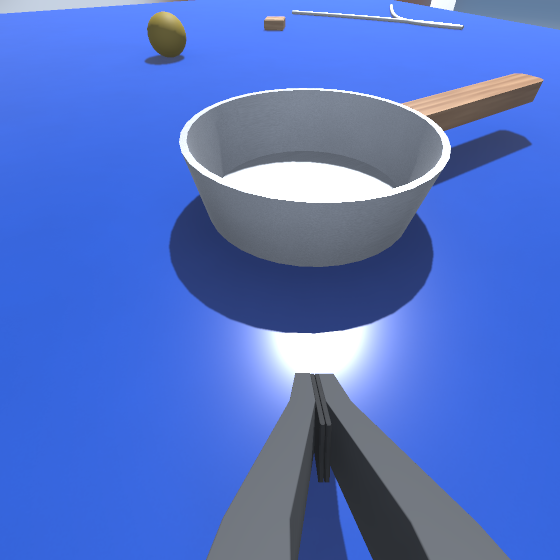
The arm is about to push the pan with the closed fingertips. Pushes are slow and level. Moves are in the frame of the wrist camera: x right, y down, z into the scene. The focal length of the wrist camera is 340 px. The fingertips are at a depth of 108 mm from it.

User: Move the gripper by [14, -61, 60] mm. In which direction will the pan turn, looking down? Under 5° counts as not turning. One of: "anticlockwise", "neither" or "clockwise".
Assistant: neither

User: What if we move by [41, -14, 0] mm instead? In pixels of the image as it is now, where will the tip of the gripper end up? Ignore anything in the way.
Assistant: [443, 352]

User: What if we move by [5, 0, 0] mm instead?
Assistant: [330, 395]

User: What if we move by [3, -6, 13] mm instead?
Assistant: [317, 365]

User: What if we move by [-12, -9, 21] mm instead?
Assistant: [277, 353]
